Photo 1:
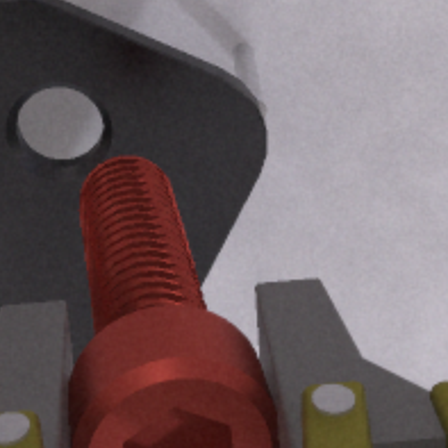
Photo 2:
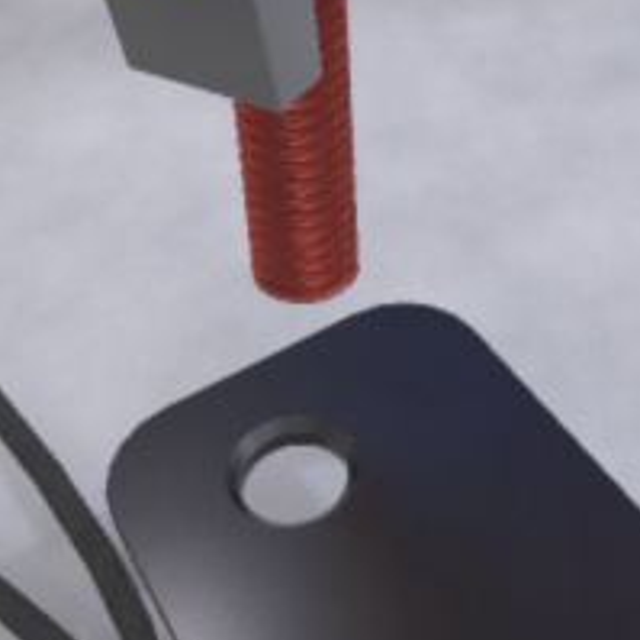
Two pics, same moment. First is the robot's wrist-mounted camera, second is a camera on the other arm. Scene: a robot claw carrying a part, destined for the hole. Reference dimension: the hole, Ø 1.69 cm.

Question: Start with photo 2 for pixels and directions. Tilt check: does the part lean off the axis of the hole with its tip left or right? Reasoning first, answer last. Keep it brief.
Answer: Tip at [305, 271]
20 mm back along its center line: [296, 154]
If it were straight, that would be at [285, 164]
The difference has a component of 12.8 px right
At about 7.5 px/mm, that's 12.8 / 7.5 = 1.7 mm
Its rear end leans asin(1.7 / 20) = 5° that way, so its tip points left
Answer: Left

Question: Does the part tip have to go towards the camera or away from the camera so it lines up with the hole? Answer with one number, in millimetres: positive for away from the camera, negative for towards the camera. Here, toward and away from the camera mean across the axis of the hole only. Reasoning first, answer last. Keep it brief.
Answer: Photo 2: tip at [305, 271], hole at [291, 469]
Photo 1: tip at [125, 196], hole at [58, 132]
Let g be the gap along the axis, d the offset away from photo 2's camera, and s the offset to the right in photo 2
s ≈ 8.0 mm
In photo 2 it looks 26.7 mm out along the axis: 0.6 g + 0.8 d - 0.03 s = 26.7
In photo 1 it looks 8.4 mm out along the axis: 0.44 g - 0.75 d + 0.48 s = 8.4
Solving: g = 29.7 mm, d = 11.4 mm
Answer: -11.4

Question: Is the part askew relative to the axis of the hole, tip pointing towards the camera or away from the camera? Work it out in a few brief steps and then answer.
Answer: Tip at [305, 271]
20 mm back along its center line: [296, 154]
If it were straight, that would be at [285, 164]
The difference has a component of 8.9 px away from the camera
At about 4.72 px/mm, that's 8.9 / 4.72 = 1.9 mm
Its rear end leans asin(1.9 / 20) = 5° that way, so its tip points towards the camera
Answer: Towards

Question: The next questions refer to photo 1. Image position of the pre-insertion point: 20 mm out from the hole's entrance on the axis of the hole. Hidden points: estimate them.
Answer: [49, 182]

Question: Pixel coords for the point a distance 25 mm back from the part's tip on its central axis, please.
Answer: [142, 280]

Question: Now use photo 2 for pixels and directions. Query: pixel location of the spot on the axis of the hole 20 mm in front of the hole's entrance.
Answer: [272, 385]

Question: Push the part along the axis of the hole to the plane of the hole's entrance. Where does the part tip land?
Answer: [330, 402]

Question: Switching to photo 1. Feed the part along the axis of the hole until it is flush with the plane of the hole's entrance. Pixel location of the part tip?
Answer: [129, 119]

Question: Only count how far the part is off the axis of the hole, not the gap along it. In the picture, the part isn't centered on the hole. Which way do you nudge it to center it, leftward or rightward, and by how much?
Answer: Leftward, 13.2 mm

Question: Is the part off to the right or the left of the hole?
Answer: It's off to the right.
